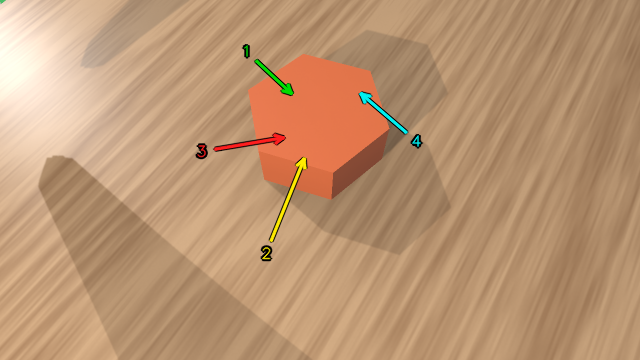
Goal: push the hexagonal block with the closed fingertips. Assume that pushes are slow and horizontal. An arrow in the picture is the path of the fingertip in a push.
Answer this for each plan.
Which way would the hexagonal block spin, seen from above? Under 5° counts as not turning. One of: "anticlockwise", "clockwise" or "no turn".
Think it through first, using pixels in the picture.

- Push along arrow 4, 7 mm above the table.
Center of mass: (317, 125)
Path: (405, 132) to (361, 93)
Looking along the push, its line passes 31 mm right of the center of mass.
Pushing on the right turns it counterclockwise.
Answer: anticlockwise
